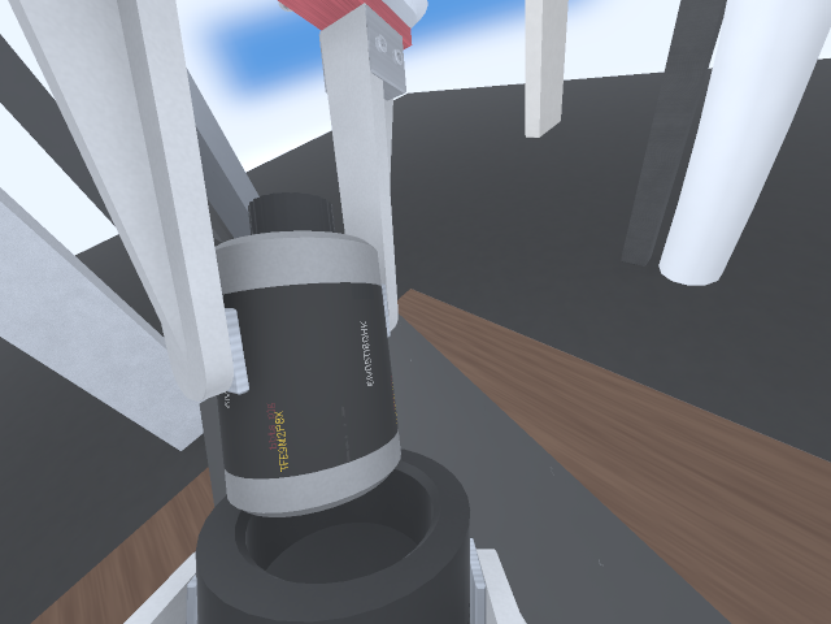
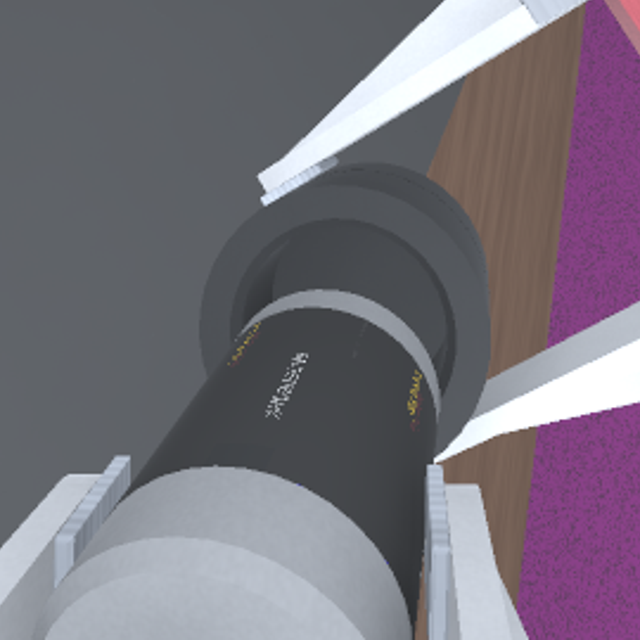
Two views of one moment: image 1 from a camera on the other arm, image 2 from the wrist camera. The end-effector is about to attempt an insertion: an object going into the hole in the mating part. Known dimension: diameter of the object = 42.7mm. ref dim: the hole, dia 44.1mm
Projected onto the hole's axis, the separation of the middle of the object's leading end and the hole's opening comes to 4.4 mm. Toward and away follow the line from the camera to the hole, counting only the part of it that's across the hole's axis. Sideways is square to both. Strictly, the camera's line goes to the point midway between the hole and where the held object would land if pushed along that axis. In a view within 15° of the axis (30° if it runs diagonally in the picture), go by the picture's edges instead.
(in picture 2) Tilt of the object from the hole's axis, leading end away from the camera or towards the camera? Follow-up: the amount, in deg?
7.4 degrees towards

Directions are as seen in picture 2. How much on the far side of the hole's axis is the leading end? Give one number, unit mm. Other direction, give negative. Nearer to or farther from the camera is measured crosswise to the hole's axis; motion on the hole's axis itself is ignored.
7.6

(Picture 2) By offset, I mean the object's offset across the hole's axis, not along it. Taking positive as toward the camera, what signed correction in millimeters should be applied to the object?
+7.6 mm
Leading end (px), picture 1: (321, 473)
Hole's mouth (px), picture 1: (344, 500)
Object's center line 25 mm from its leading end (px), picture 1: (310, 377)
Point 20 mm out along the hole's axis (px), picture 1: (343, 421)
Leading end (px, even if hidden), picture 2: (334, 386)
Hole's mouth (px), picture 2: (340, 334)
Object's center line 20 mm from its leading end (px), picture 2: (304, 461)
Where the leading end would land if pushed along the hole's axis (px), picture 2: (339, 375)
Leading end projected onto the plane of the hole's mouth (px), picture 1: (321, 489)
